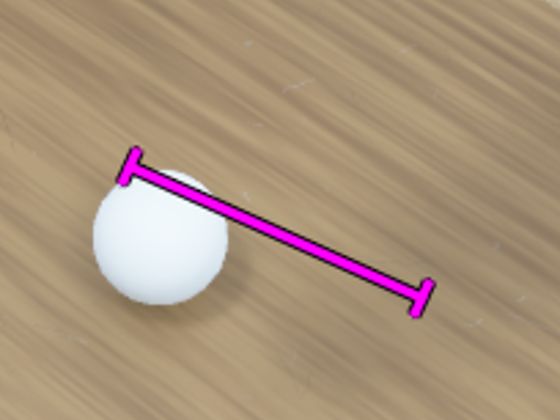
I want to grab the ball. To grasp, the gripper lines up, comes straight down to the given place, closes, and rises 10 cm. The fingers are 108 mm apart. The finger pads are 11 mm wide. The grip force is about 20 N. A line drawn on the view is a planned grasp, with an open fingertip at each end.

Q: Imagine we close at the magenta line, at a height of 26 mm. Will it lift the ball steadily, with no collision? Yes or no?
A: No
